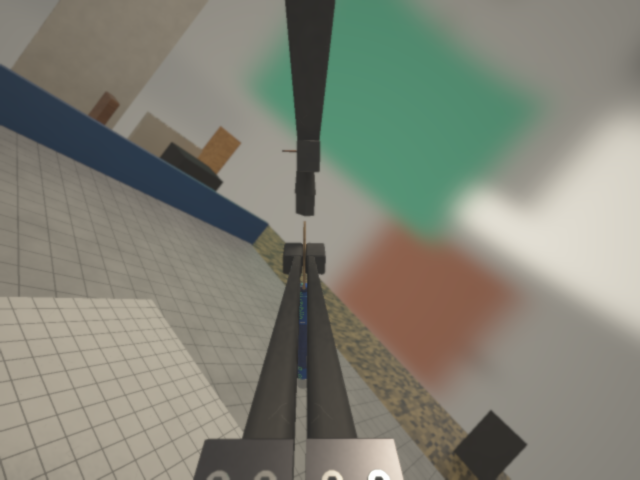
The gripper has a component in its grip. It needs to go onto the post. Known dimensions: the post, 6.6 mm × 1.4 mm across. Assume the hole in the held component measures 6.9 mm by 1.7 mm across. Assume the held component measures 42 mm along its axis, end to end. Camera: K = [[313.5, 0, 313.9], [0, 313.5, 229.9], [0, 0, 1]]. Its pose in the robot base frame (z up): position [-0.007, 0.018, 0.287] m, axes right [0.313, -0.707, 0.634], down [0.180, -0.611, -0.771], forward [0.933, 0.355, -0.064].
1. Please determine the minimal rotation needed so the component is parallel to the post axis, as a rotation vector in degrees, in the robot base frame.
[0, 0, 0]
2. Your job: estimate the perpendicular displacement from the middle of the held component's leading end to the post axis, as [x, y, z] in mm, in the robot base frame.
[-4.2, -2.4, -0.5]
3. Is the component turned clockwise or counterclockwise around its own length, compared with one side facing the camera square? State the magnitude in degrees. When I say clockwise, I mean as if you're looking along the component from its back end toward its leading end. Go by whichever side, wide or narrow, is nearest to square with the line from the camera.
counterclockwise, 30 degrees
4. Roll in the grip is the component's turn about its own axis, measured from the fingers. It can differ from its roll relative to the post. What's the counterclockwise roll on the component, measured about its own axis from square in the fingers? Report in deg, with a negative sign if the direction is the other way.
+29
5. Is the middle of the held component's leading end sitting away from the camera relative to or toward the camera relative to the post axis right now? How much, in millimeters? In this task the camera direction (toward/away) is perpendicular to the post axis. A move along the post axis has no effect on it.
Can't tell exactly from this view: somewhere between 3.0 mm away and 14.0 mm away. A closer look or another angle would help.
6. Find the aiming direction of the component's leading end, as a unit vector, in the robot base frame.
[0.38, -0.50, -0.78]
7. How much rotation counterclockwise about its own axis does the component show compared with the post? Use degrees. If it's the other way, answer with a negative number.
+29
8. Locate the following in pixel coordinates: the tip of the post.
(304, 222)
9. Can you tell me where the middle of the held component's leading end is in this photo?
(304, 214)
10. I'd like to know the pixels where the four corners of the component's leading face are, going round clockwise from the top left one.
(295, 213), (304, 212), (314, 215), (305, 216)
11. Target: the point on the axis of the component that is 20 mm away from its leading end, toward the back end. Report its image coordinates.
(305, 176)
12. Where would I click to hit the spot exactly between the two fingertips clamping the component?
(307, 170)
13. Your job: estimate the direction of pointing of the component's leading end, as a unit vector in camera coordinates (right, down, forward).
[-0.02, 0.97, 0.22]
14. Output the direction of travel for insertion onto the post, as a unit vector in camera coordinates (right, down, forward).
[-0.02, 0.97, 0.22]
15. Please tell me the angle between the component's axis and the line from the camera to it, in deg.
80 degrees
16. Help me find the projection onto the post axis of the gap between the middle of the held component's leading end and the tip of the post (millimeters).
3.0 mm
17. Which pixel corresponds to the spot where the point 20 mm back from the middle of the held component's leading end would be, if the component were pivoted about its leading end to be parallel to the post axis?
(305, 176)
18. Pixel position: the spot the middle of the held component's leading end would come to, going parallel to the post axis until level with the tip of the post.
(304, 220)
